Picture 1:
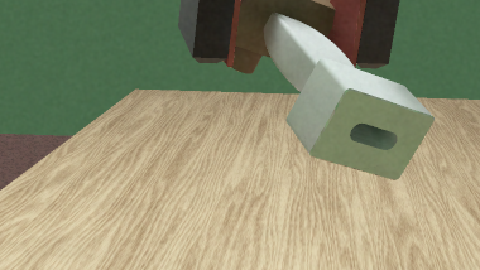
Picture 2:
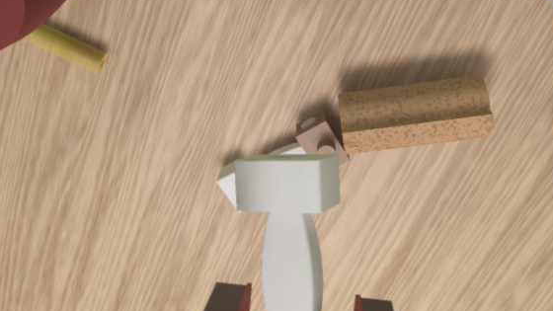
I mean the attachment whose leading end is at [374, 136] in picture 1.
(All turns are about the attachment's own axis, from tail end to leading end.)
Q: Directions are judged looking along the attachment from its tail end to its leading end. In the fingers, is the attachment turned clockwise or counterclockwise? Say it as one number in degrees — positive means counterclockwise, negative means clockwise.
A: 20
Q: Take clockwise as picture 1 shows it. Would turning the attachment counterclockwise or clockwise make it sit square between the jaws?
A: counterclockwise
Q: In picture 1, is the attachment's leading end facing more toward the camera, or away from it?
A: toward
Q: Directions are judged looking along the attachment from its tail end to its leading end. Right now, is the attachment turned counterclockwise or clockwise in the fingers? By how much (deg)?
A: counterclockwise, 20°
